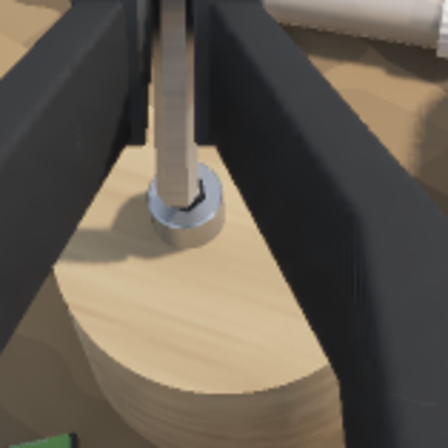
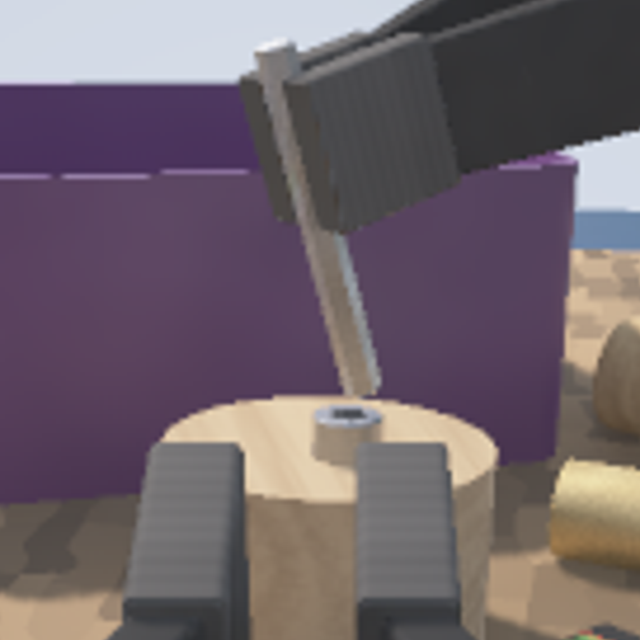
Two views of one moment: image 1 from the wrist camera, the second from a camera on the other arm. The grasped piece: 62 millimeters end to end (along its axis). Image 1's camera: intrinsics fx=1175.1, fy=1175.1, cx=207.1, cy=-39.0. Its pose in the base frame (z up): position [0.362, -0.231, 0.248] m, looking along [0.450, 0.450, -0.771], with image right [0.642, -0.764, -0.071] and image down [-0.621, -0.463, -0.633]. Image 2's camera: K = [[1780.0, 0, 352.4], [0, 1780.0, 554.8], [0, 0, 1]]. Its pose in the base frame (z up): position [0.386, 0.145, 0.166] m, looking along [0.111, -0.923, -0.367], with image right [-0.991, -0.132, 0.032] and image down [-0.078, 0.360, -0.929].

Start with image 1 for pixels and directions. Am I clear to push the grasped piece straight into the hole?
Not yet. Swing the grasped piece's top 7° left and 15° closer to the camera, pivoting on its lower end. Roll it 21° clockwise, as seen from its top. Move the grasped piece 1.2 mm right and 2.5 mm farther from the camera. Then slide it straight in.
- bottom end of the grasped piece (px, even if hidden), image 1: [177, 195]
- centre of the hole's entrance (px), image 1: [184, 192]
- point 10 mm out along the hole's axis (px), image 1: [179, 162]
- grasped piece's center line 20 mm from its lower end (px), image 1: [175, 102]
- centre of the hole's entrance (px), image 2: [348, 414]
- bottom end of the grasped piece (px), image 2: [363, 390]
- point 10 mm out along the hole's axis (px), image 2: [350, 360]
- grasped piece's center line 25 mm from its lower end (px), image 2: [329, 259]
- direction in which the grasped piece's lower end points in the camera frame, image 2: [0.24, 0.87, 0.44]
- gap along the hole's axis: 4.2 mm
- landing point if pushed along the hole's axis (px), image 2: [363, 413]
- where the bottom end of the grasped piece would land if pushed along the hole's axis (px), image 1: [180, 207]
